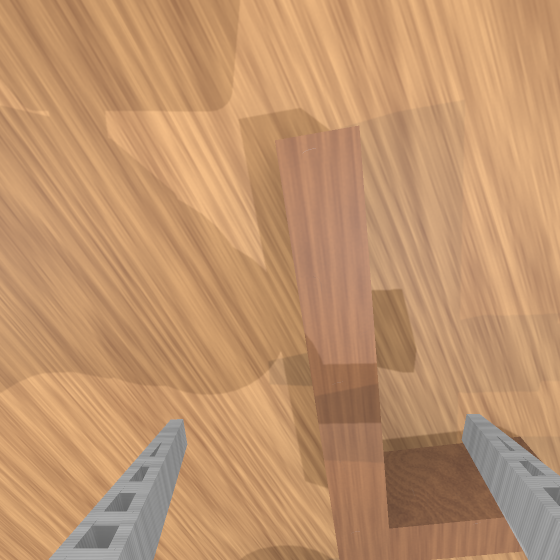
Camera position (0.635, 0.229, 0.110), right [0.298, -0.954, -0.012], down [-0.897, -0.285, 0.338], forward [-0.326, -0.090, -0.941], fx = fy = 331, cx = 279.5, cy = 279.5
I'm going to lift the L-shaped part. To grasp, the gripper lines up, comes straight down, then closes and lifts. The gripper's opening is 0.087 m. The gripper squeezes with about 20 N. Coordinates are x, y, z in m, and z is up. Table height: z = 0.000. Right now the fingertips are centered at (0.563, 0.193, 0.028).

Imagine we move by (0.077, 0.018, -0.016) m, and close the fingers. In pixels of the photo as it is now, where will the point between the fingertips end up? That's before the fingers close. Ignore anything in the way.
(348, 162)

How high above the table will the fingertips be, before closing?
0.012 m

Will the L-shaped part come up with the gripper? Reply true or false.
true
